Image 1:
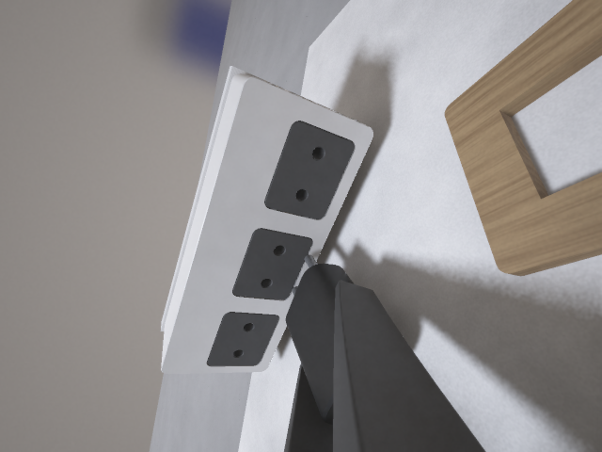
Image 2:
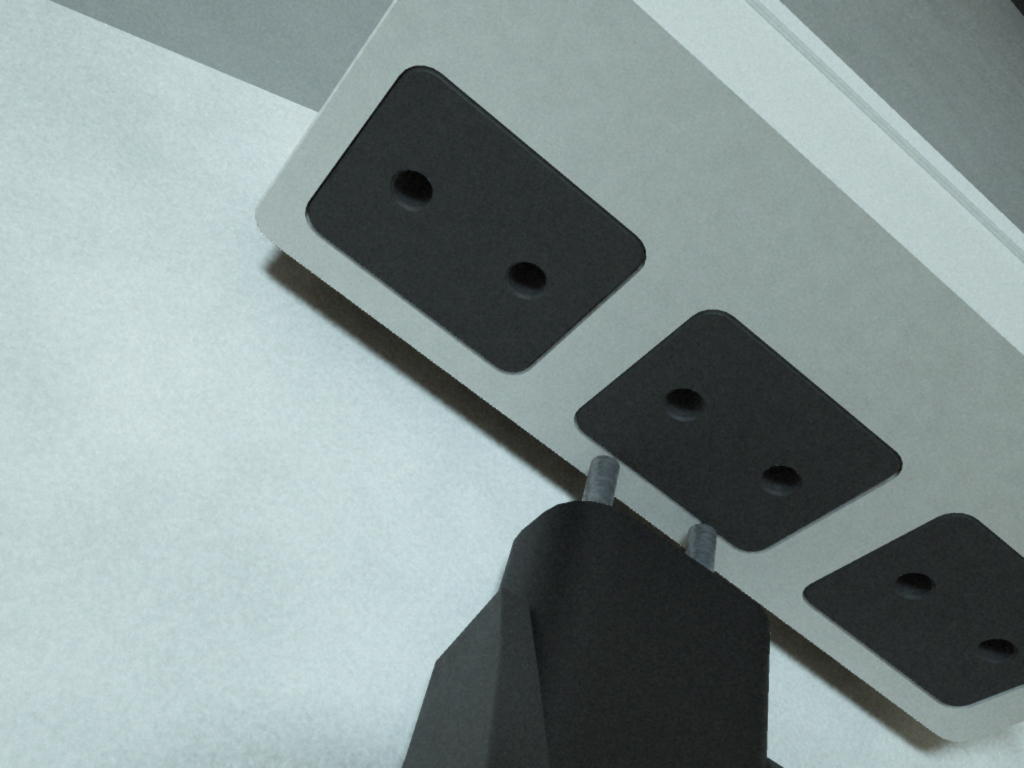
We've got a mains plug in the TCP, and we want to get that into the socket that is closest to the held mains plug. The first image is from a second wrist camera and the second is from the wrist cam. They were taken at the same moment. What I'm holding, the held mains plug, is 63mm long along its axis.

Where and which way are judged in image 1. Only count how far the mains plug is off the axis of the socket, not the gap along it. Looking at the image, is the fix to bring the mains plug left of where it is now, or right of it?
The fix is to bring it left.

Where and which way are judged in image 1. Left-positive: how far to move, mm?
11.3 mm

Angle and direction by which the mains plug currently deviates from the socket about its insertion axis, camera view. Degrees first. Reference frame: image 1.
2° counterclockwise

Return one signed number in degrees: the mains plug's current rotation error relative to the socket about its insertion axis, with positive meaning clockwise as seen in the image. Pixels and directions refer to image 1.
-2

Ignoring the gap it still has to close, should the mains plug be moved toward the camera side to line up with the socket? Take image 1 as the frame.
Yes

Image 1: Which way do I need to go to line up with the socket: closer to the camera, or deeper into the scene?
Closer to the camera.

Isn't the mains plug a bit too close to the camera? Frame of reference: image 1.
No
